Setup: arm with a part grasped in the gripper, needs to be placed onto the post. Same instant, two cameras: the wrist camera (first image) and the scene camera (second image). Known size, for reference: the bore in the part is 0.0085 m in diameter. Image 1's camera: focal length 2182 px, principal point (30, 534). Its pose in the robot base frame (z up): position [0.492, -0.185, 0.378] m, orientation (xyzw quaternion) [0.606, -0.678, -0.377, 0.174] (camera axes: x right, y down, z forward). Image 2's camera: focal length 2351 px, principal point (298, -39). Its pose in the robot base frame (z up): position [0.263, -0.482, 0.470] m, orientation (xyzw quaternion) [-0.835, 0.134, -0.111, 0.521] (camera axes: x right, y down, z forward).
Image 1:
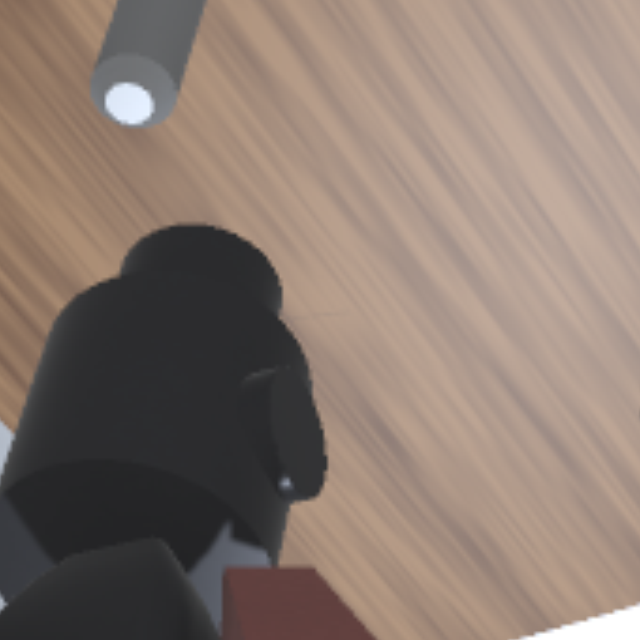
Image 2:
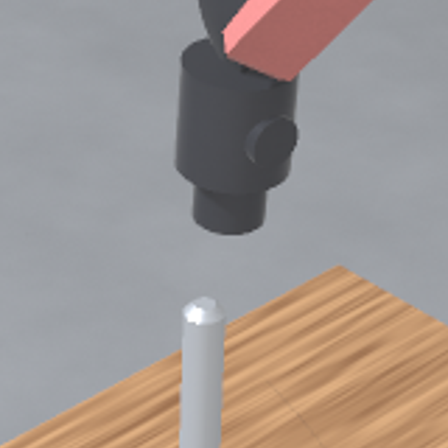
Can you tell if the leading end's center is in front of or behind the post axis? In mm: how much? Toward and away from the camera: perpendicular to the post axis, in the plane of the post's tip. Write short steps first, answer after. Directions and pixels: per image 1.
Image 1: leading end at (200, 288), post at (129, 103)
Image 2: leading end at (228, 216), post at (204, 303)
Let g be the gap along the axis, d the offset away from image 1's camera, and s the offset to the right in image 1
s ≈ 10.1 mm
In image 1 it looks 11.9 mm out along the axis: 0.61 g + 0.79 d - 0.03 s = 11.9
In image 2 it looks 15.4 mm out along the axis: 0.83 g + 0.03 d - 0.56 s = 15.4
Solving: g = 25.5 mm, d = -4.3 mm
So: In front, 4.3 mm
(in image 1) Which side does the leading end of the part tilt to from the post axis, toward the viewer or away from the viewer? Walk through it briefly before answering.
If it were straight, the part would be seen about 42° from end-on
It's seen about 40° from end-on
Its rear end leans 42 - 40 = 2° toward the viewer, so its leading end points away from the viewer
So: Away
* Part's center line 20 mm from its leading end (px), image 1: (154, 459)
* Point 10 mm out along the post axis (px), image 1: (106, 173)
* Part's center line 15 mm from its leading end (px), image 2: (234, 143)
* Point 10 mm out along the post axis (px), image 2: (206, 258)
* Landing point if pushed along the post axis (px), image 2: (223, 336)
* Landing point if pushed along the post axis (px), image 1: (250, 97)
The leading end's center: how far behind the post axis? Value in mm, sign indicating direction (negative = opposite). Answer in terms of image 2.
-10.3
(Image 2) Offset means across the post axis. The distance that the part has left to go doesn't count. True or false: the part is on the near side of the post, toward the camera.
True
